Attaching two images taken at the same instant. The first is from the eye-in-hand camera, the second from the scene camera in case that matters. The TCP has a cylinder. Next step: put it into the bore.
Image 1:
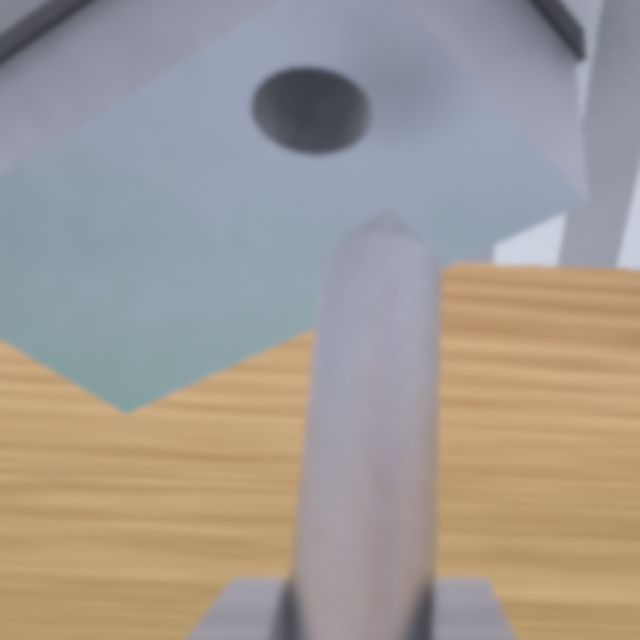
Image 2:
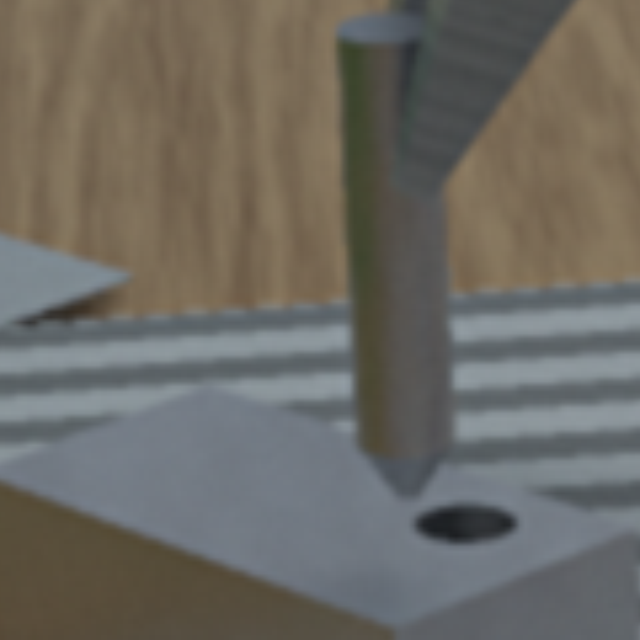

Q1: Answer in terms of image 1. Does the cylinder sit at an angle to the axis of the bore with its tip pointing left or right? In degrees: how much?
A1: 0°
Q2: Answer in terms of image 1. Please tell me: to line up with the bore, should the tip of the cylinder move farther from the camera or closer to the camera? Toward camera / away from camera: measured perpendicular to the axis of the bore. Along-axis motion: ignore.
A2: Closer
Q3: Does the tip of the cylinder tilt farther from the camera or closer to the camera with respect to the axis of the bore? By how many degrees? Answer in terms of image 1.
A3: 0°
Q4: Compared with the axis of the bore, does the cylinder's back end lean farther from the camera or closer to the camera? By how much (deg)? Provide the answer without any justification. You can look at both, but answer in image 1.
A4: 0°
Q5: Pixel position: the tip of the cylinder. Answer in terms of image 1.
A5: (384, 218)
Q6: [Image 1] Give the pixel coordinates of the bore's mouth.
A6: (311, 112)
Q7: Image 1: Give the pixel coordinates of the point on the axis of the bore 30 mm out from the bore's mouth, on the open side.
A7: (282, 349)
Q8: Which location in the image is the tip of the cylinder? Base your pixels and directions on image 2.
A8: (408, 495)
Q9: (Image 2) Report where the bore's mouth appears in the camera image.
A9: (465, 523)
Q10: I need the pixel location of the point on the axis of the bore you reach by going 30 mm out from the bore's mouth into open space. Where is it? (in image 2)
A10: (455, 295)
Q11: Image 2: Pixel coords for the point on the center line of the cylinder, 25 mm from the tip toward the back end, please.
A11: (399, 302)
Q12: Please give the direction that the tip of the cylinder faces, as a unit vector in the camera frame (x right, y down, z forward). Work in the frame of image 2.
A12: [0.11, 0.95, 0.31]
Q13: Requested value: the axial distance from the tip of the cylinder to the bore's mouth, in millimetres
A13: 7.5
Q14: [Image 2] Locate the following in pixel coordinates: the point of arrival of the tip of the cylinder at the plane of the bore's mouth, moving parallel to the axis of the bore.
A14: (410, 552)
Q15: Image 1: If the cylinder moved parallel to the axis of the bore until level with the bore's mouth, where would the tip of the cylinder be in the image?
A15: (387, 166)
